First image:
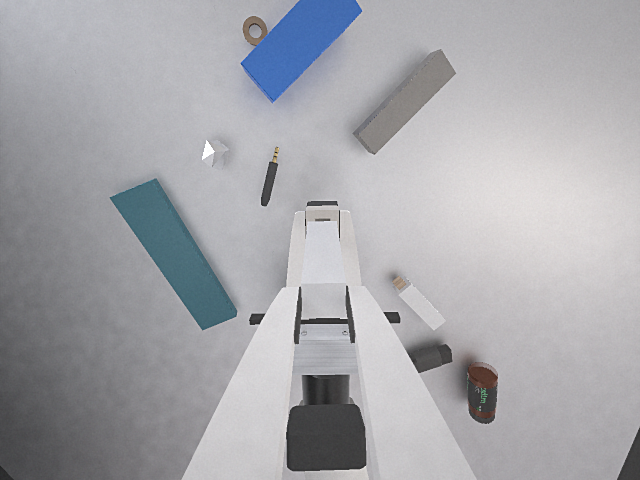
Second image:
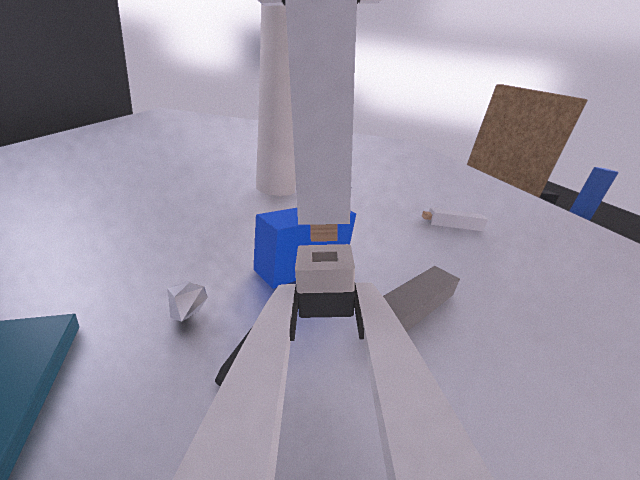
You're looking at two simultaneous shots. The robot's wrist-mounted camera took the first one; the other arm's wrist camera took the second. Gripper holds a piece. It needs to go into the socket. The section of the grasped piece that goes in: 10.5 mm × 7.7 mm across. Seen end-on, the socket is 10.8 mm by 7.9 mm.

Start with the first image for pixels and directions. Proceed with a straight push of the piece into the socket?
Yes. It's lined up and straight, so slide it straight in.
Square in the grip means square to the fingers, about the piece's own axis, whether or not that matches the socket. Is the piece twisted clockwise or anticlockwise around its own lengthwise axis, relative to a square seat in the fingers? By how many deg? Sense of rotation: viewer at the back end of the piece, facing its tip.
0°
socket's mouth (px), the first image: (322, 224)
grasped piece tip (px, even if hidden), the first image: (322, 228)
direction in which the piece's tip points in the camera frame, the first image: [0.00, -0.40, 0.92]
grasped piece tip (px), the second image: (324, 237)
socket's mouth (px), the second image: (324, 256)
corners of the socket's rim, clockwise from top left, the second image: (312, 252), (337, 251), (338, 261), (311, 261)
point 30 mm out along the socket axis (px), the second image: (322, 187)
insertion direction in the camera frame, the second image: [0.03, 0.89, 0.46]
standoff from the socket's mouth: 9.1 mm
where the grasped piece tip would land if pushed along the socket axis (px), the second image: (324, 256)
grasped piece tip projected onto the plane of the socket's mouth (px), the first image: (322, 224)
